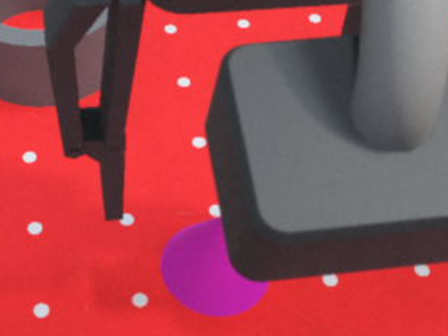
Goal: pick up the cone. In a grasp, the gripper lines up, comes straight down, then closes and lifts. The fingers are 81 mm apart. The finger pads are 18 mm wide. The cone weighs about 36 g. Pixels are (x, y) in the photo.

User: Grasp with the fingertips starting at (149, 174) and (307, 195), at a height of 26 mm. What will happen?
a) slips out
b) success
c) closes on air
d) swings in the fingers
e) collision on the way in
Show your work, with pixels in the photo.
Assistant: Way in: clear.
Between the pads: nothing. They close 13 mm to the side of it.
Answer: c
